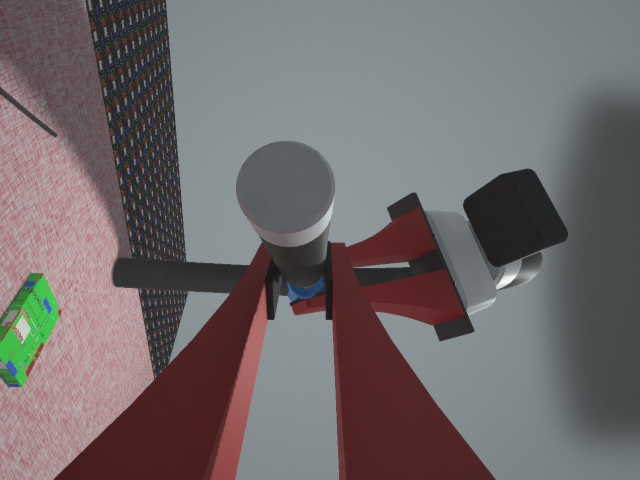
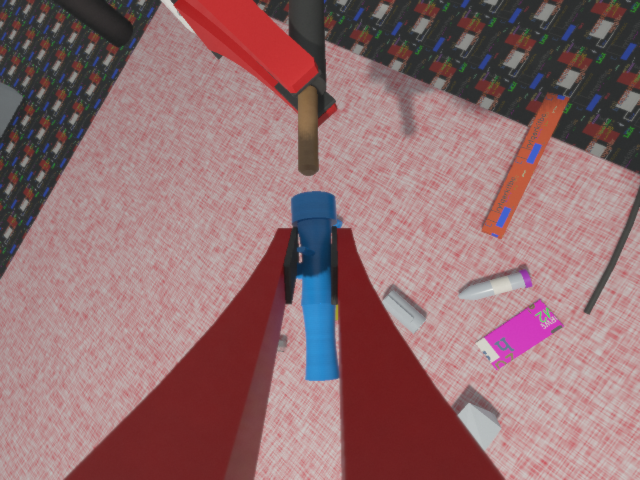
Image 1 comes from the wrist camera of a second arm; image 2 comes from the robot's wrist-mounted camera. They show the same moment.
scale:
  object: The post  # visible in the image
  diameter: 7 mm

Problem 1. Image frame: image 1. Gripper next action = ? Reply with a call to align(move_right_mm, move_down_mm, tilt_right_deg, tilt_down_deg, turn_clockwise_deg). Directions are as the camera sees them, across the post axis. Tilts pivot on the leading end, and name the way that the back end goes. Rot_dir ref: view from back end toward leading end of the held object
align(0.3, 1.4, 7, 0, 0)
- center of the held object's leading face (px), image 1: [305, 279]
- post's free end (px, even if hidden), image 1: [305, 279]
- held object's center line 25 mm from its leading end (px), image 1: [301, 286]
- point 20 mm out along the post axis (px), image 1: [307, 286]
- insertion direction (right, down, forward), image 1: [0.01, -0.25, -0.97]
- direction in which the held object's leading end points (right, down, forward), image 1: [0.12, -0.25, -0.96]
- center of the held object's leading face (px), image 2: [313, 198]
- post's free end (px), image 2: [308, 173]
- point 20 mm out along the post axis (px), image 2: [309, 229]
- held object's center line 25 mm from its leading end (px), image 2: [317, 275]
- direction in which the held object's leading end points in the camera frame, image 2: [-0.06, -0.97, 0.22]
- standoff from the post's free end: 9 mm
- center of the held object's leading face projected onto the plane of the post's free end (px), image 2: [312, 172]
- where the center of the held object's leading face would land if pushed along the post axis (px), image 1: [304, 276]
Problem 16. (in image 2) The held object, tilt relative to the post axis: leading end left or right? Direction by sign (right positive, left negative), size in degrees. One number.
-2
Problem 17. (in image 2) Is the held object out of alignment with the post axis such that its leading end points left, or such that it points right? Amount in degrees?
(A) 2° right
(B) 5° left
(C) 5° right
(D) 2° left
D
